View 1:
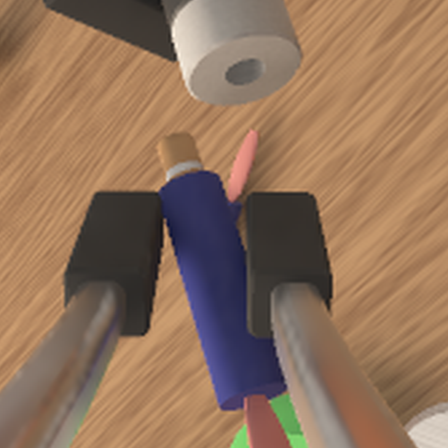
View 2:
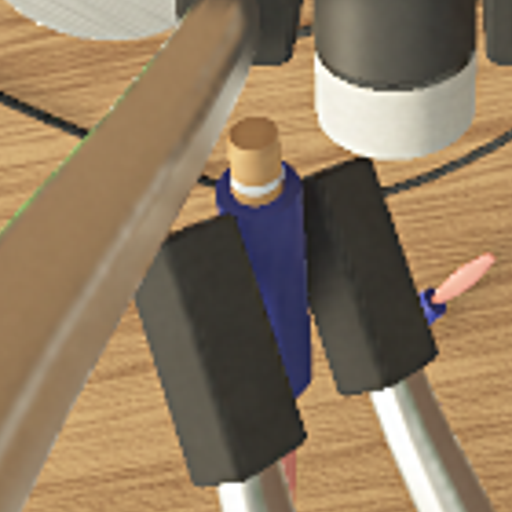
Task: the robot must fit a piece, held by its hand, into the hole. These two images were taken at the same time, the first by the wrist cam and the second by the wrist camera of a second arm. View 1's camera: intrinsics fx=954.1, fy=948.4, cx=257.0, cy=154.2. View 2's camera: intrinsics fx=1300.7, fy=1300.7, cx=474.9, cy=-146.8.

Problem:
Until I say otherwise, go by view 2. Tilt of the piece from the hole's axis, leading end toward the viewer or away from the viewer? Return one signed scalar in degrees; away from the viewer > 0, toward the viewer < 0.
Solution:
-2.7

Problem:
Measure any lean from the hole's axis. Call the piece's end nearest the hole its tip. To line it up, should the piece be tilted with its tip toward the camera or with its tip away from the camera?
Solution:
Tilt it 2.7° with its tip away from the camera.
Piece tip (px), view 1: (175, 142)
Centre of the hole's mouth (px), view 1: (245, 72)
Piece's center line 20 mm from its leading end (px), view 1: (218, 279)
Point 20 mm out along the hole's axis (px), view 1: (290, 210)
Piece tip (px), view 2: (253, 133)
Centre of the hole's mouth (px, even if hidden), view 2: (396, 109)
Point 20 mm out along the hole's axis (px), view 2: (398, 263)
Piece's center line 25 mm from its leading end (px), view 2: (269, 311)
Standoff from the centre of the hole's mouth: 2.0 mm
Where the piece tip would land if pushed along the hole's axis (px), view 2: (252, 116)
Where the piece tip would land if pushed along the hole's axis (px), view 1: (171, 129)

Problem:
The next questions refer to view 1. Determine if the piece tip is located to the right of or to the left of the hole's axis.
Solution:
Left

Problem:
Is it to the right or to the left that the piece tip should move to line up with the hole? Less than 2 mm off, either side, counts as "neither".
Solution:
Right

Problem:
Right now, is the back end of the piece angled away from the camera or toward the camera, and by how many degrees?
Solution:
Away from the camera, 2.0 degrees

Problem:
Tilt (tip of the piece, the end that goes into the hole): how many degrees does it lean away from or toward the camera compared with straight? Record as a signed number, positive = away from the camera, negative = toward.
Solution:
-2.0°
